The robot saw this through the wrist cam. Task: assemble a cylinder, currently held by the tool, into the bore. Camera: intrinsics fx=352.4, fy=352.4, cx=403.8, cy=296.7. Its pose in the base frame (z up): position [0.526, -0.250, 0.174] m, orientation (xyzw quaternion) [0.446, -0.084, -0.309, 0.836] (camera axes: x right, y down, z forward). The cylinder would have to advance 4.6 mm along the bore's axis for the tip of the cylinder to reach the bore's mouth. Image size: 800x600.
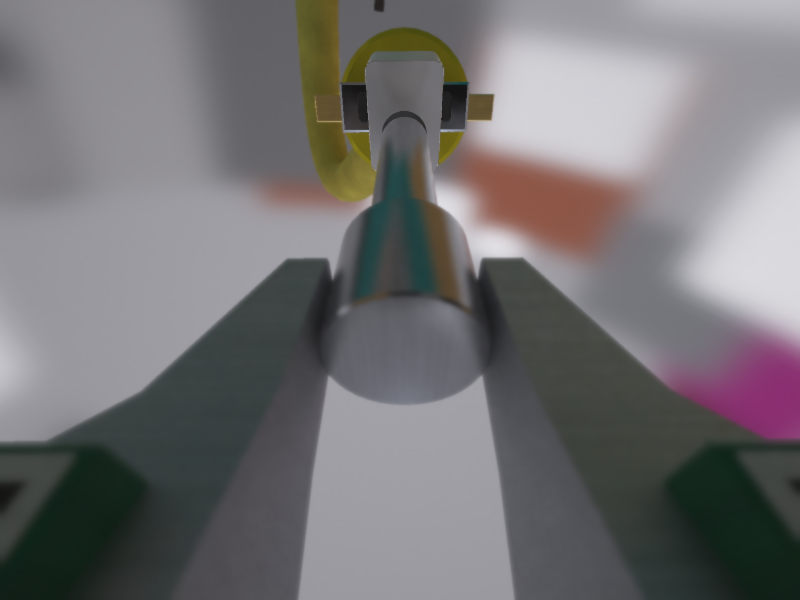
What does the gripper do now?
It's lined up and straight, so slide it straight in.
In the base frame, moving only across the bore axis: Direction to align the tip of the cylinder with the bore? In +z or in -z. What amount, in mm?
0 mm
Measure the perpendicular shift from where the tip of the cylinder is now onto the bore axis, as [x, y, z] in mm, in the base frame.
[0.0, 0.0, 0.0]
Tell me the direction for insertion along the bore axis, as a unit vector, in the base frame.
[-0.60, -0.79, -0.09]
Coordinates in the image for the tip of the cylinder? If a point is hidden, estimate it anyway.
x=404, y=140
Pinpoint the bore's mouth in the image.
x=404, y=135
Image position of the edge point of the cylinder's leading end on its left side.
x=387, y=140
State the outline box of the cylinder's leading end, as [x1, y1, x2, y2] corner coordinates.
[387, 122, 421, 157]
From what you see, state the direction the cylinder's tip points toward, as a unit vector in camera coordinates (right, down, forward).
[0.00, -0.66, 0.75]
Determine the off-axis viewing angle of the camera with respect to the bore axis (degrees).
17
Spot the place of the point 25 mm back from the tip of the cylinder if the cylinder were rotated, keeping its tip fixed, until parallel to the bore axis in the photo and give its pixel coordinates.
x=404, y=169
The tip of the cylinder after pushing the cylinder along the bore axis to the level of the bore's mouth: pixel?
x=404, y=135
